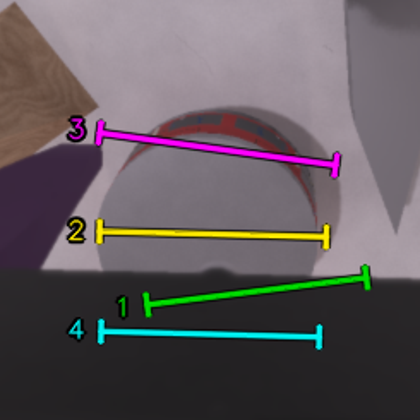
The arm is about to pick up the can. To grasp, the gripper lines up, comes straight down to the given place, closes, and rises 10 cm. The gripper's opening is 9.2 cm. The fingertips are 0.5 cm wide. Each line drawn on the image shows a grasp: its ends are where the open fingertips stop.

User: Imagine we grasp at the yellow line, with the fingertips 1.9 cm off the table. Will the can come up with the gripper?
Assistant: Yes
